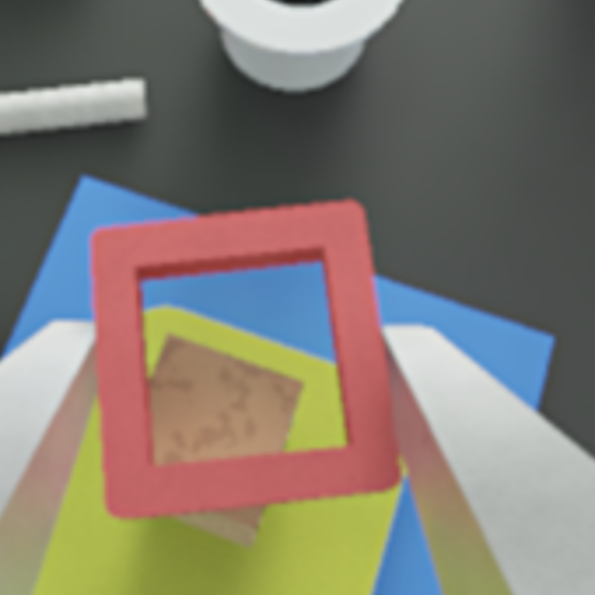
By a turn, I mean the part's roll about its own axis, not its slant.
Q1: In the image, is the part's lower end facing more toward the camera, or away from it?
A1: Away
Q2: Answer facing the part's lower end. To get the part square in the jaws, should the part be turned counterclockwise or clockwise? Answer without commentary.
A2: Counterclockwise
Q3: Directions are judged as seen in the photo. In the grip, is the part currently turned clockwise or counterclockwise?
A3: Counterclockwise
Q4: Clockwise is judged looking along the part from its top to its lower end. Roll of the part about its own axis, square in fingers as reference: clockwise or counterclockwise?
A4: Counterclockwise
